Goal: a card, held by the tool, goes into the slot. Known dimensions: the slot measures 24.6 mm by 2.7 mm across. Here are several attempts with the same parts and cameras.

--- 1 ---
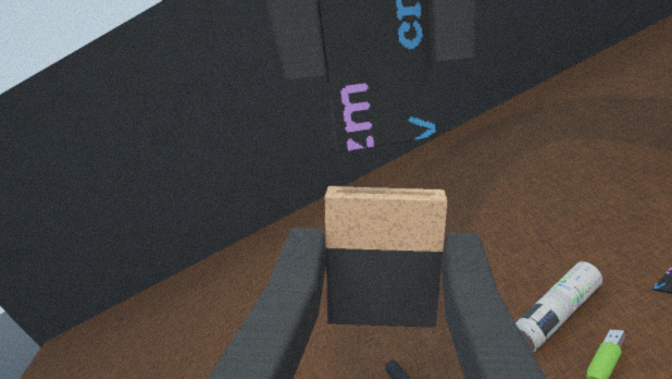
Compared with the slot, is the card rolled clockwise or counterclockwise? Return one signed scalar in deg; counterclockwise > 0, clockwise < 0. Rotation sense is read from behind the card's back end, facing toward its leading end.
19
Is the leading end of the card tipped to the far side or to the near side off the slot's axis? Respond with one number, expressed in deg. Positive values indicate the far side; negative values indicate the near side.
-3
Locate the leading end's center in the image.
(386, 144)
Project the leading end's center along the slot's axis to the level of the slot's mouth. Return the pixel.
(385, 196)
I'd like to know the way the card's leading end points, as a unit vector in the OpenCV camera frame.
[0.10, 0.89, 0.44]

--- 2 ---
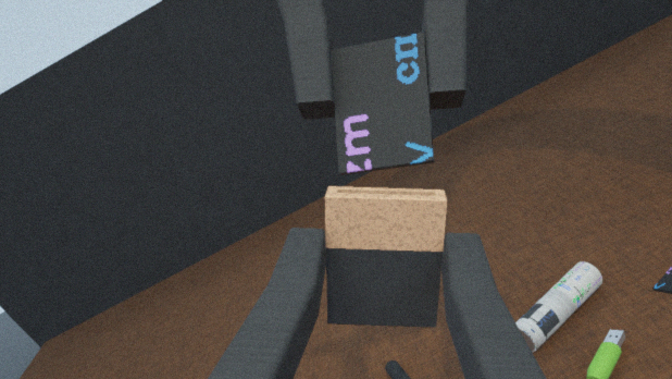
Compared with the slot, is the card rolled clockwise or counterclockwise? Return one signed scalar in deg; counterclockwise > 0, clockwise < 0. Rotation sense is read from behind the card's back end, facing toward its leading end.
-12
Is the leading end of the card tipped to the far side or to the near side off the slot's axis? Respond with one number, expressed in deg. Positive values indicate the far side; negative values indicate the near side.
-32
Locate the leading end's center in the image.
(385, 168)
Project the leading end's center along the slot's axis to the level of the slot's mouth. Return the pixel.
(385, 189)
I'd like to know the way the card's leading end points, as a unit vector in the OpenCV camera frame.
[0.07, 1.00, -0.04]

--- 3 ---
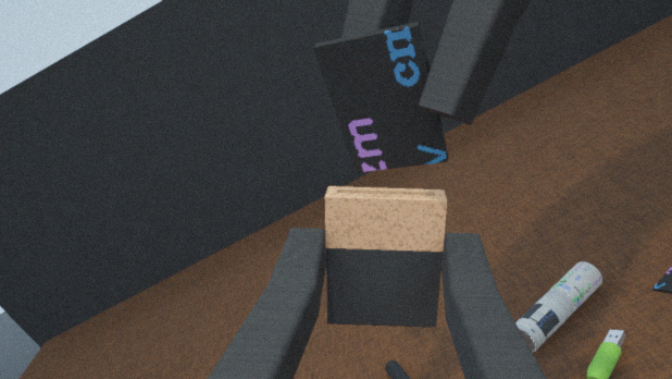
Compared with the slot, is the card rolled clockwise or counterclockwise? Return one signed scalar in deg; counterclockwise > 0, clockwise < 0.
-15
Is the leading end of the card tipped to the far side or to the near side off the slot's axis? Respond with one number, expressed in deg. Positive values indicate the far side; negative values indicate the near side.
13
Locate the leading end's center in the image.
(401, 165)
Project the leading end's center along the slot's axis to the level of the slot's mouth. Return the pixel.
(400, 189)
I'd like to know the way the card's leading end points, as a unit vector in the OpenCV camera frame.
[0.27, 0.72, 0.64]

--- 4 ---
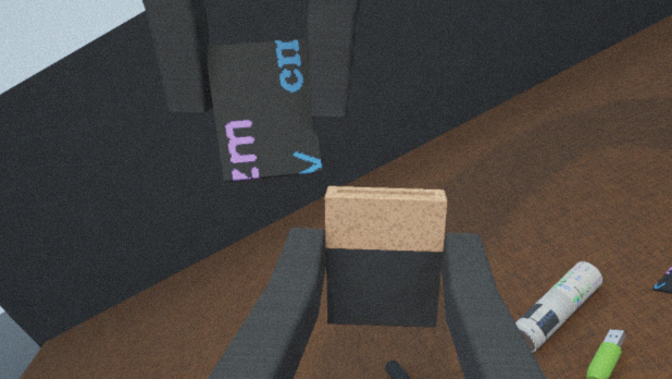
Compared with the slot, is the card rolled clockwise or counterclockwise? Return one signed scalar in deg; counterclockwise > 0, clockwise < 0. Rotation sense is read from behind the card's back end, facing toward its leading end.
11
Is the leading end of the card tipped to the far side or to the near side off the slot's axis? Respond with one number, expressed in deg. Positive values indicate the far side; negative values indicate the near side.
-24
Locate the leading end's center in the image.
(273, 177)
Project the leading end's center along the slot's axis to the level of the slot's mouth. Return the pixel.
(274, 188)
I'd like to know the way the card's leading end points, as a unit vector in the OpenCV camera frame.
[0.12, 0.99, 0.10]

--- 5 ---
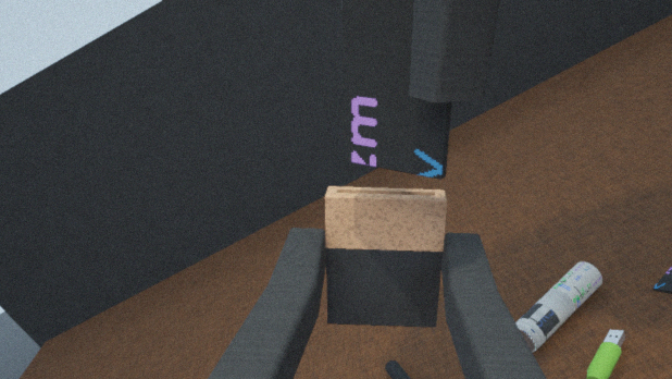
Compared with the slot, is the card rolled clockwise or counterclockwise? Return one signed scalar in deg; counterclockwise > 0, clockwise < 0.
-30
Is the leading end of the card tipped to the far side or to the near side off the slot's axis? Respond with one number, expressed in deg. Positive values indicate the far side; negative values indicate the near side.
0
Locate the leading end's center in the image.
(392, 168)
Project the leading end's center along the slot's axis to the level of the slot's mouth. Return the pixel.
(390, 218)
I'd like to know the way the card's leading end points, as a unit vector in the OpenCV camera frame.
[-0.03, 0.87, 0.49]

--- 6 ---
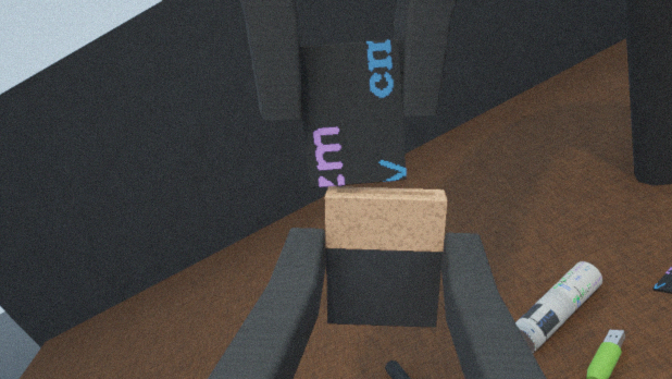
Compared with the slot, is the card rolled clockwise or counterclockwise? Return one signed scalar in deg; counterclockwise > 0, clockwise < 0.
5
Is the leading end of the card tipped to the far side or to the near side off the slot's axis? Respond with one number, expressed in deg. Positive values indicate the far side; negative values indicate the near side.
-8
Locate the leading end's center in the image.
(358, 183)
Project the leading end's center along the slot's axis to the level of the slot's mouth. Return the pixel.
(358, 190)
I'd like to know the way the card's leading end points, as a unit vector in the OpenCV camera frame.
[0.08, 0.93, 0.35]

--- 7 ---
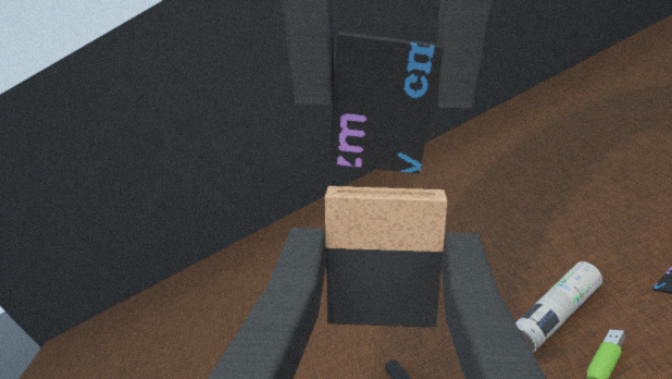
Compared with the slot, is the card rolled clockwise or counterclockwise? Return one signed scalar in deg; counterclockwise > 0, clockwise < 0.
2
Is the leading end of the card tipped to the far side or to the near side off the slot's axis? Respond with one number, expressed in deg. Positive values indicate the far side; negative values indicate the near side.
11
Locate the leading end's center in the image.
(374, 167)
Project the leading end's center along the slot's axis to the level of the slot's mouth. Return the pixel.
(374, 179)
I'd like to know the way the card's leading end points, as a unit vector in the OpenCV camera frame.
[-0.12, 0.76, 0.64]

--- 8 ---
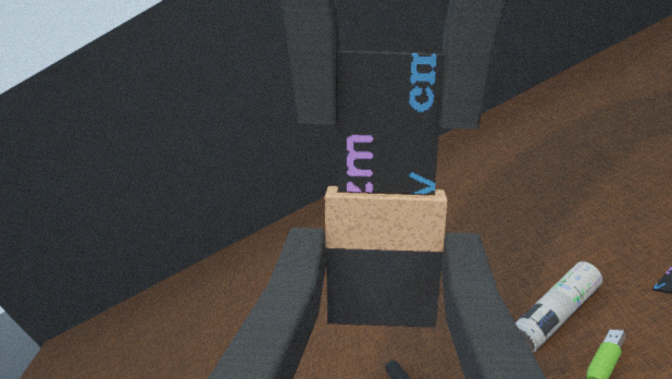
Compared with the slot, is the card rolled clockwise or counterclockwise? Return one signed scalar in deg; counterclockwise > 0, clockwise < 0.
0
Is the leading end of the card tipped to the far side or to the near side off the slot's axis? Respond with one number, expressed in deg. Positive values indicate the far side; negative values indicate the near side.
0
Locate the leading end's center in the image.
(386, 191)
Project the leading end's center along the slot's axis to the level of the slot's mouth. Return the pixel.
(386, 192)
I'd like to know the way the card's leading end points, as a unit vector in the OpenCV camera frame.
[-0.03, 0.87, 0.49]
